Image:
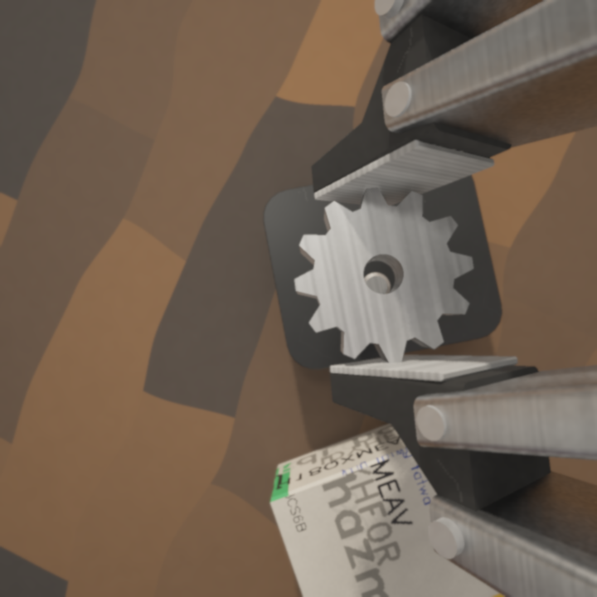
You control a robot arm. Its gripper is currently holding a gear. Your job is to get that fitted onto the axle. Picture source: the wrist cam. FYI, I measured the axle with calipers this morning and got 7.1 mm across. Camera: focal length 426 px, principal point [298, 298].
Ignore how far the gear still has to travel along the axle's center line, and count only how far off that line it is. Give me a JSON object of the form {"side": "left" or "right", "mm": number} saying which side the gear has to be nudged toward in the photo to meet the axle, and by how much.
{"side": "right", "mm": 3.0}
